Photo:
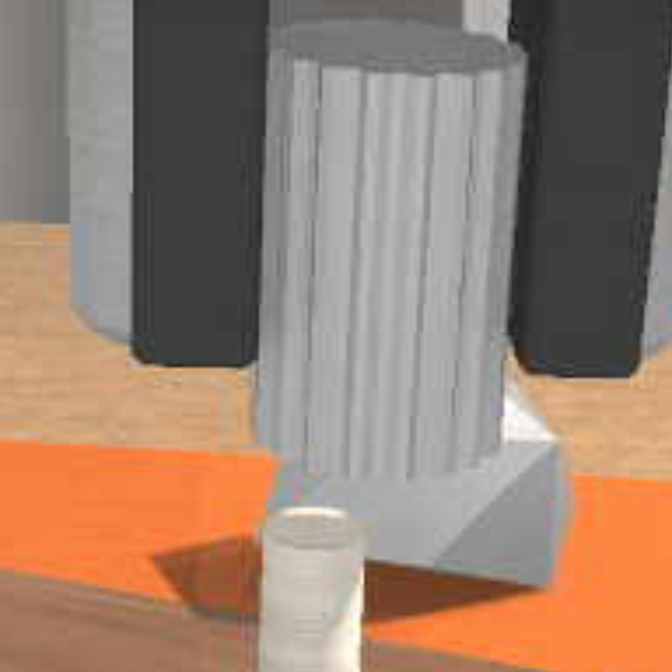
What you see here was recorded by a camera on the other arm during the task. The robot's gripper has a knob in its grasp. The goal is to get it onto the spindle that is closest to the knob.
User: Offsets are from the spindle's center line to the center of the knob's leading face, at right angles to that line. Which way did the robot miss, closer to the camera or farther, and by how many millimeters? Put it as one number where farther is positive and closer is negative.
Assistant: -4.8 mm
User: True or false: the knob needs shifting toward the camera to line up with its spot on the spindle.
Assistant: False
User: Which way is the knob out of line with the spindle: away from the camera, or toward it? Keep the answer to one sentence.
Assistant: It is out of line toward the camera.
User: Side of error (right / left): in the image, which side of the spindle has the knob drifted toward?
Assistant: Right
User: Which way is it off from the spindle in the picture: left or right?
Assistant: Right
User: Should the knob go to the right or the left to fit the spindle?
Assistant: It should go to the left.
